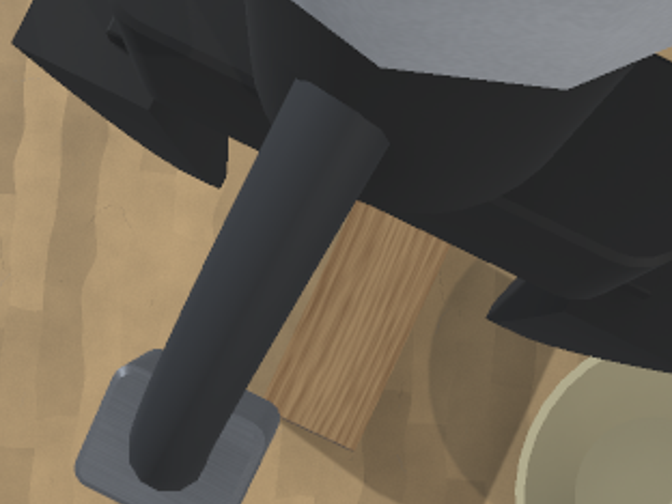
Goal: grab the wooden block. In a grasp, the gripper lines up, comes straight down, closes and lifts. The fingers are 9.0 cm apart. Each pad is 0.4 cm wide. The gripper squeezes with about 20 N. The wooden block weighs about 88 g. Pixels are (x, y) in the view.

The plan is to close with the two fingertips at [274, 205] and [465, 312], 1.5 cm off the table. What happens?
It's held firmly, and lifts cleanly.
